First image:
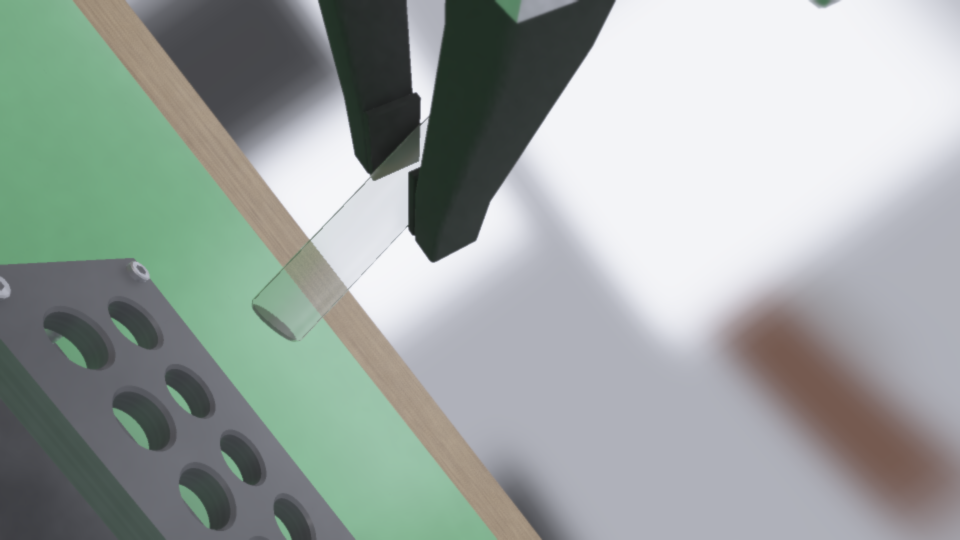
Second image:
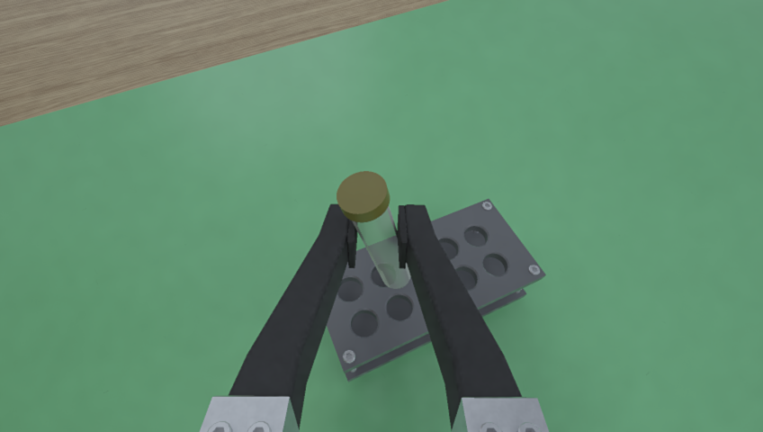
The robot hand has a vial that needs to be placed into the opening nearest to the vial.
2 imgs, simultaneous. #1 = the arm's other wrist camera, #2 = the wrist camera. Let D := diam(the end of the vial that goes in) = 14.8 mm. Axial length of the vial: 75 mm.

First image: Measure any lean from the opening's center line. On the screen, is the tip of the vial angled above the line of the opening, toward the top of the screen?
No

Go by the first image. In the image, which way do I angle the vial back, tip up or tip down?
Tip up

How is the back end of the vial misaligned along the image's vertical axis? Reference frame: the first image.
Tilted up

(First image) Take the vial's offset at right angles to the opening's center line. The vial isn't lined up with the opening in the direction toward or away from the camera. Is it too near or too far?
Too far

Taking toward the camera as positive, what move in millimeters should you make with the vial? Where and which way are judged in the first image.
6.3 mm

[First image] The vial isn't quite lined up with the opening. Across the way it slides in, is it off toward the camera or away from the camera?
away

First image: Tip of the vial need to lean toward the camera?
No

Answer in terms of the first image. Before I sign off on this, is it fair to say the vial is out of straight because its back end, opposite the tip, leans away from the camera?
Yes
